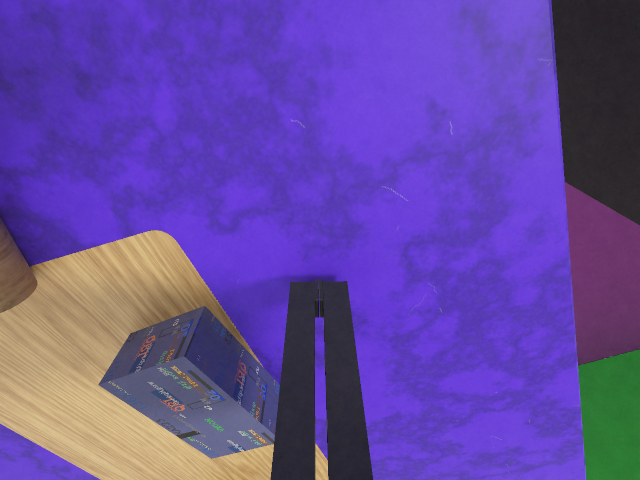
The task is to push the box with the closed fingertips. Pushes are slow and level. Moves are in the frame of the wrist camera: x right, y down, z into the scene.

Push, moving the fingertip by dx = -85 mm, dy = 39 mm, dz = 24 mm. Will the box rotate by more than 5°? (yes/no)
yes

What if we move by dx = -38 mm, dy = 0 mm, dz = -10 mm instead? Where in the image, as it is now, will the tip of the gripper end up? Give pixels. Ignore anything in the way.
(238, 291)

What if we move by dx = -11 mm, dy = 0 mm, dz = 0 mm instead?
(295, 288)

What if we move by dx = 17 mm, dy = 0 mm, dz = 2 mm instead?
(351, 287)
